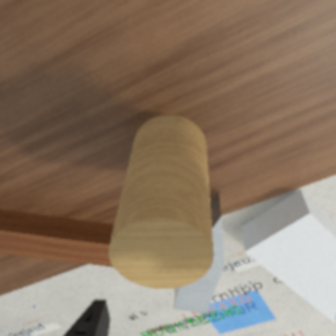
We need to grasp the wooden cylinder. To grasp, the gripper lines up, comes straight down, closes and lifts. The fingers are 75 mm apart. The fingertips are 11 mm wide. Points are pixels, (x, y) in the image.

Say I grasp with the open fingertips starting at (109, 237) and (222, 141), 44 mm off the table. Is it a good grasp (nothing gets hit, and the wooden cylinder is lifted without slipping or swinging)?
Yes
